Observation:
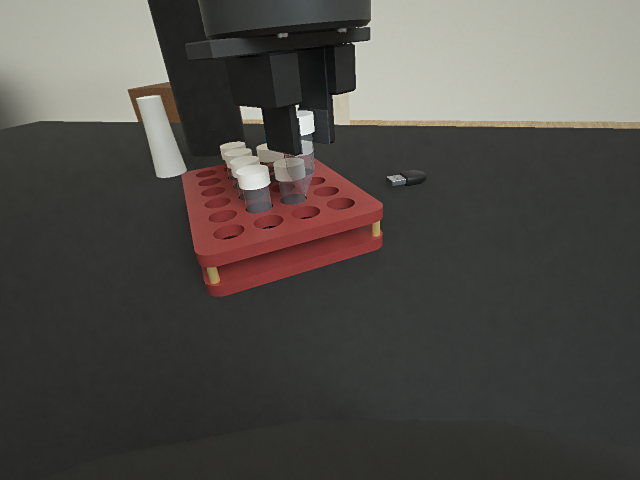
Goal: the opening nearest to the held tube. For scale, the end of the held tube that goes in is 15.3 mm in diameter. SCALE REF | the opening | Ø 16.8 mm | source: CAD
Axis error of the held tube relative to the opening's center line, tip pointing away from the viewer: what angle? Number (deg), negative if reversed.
0

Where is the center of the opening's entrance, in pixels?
(305, 212)

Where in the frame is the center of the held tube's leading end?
(303, 193)

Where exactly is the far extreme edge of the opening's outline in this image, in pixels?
(305, 206)

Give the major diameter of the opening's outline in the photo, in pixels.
29

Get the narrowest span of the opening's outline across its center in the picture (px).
12

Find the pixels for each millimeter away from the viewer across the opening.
0.7

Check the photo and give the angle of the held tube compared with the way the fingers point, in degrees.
0

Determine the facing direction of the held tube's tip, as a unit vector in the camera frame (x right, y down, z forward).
[0.09, 0.86, 0.50]

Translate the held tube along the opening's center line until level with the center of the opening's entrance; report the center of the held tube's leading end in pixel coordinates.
(305, 212)

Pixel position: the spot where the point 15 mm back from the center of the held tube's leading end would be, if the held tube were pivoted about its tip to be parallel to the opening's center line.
(300, 167)
